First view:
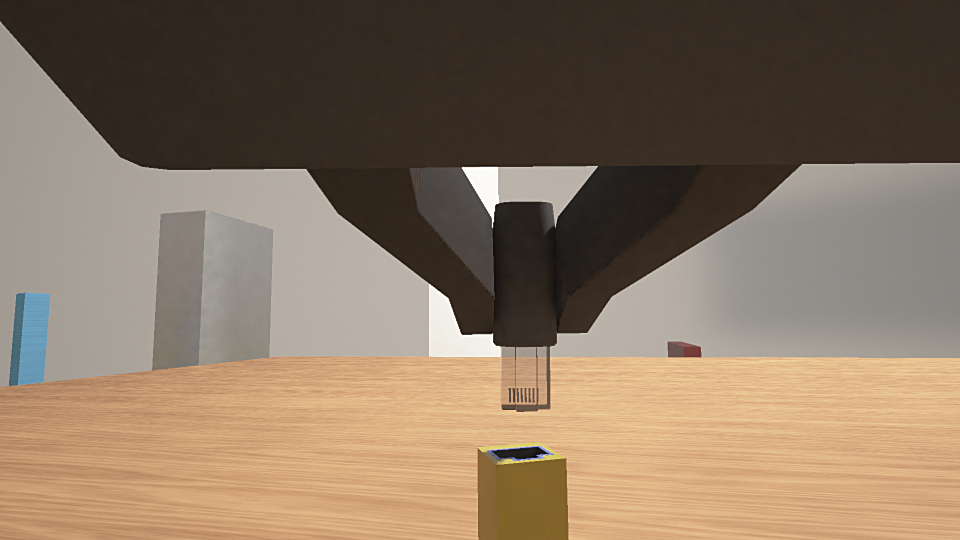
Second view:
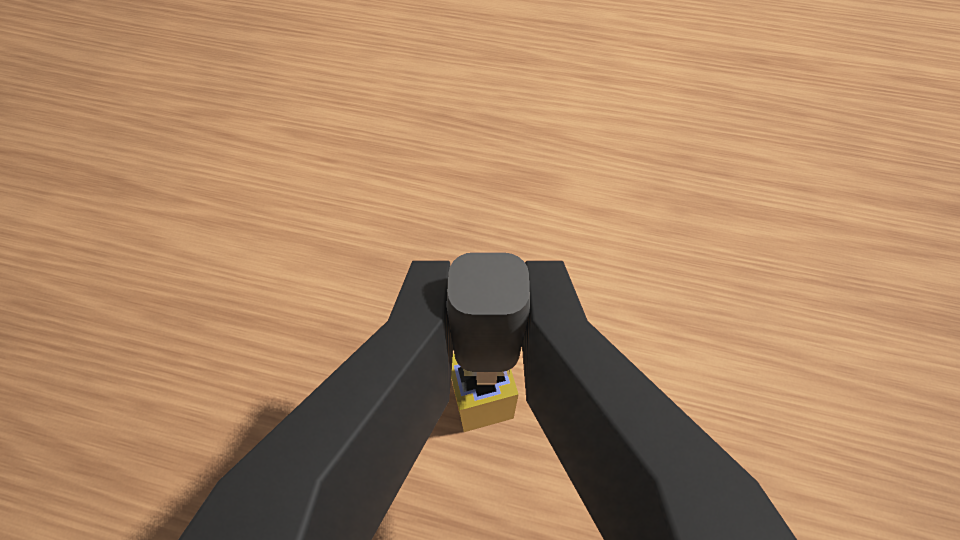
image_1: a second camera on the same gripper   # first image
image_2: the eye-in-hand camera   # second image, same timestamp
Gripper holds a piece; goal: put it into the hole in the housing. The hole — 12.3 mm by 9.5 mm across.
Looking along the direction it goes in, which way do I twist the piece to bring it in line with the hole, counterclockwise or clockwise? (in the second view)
Twist it 15° counterclockwise.

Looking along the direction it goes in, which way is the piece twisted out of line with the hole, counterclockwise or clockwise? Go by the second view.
It's twisted 15° clockwise out of line.

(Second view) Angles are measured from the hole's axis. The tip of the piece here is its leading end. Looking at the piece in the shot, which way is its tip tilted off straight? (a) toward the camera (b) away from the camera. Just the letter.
b

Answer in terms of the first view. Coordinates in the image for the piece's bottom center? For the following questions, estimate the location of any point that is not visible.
(524, 407)

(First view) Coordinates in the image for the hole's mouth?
(519, 452)

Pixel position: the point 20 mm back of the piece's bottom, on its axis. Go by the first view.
(524, 324)

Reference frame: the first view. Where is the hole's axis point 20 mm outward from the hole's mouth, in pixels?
(518, 368)

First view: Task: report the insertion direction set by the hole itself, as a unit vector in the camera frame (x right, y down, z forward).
[0.01, 0.99, -0.10]

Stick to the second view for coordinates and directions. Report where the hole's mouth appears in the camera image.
(481, 374)

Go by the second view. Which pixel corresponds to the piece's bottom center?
(486, 364)

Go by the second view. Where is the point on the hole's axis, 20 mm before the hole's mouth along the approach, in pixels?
(480, 349)

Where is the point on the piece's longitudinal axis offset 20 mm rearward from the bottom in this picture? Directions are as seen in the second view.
(487, 338)

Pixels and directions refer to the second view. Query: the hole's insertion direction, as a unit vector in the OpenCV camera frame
[0.00, 0.49, 0.87]

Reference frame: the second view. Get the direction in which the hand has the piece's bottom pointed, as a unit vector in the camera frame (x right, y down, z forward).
[-0.01, 0.46, 0.89]

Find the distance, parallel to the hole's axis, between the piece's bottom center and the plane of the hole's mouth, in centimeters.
1.1 cm

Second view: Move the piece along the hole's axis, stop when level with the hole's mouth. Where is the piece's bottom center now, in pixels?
(486, 376)

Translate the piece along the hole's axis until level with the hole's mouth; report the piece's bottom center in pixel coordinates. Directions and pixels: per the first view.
(525, 453)

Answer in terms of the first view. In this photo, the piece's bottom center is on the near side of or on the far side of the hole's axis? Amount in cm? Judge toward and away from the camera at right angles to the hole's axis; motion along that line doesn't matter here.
0.0 cm

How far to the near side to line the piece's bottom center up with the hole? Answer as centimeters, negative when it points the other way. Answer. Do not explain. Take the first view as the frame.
0.0
